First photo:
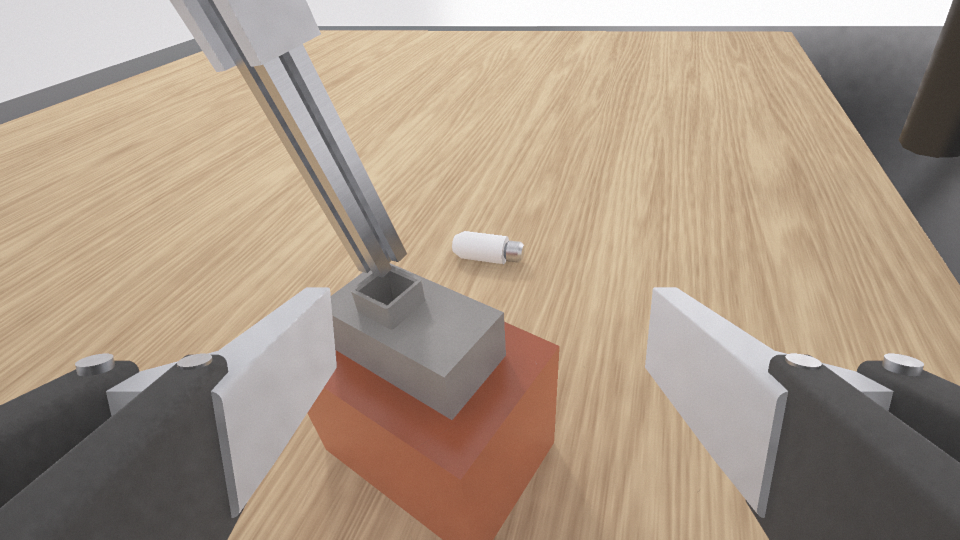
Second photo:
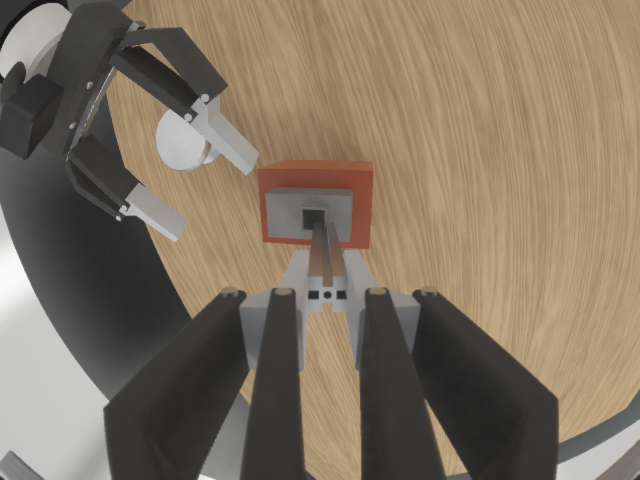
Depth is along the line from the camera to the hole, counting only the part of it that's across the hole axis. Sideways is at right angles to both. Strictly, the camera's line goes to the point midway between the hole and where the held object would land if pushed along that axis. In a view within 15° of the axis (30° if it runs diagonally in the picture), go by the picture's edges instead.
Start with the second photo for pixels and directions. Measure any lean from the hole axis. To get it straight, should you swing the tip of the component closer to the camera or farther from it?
closer

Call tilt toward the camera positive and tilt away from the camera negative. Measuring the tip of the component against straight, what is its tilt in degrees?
-12°

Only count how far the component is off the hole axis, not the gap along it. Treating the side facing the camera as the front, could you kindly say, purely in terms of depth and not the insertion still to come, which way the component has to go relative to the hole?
Toward the front

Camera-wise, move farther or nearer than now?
Nearer

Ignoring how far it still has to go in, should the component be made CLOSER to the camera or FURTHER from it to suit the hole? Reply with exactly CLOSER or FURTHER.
CLOSER

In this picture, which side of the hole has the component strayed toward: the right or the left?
It has strayed toward the right.

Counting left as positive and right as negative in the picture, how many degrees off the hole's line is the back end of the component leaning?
-6°

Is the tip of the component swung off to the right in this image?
No.

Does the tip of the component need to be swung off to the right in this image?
Yes.
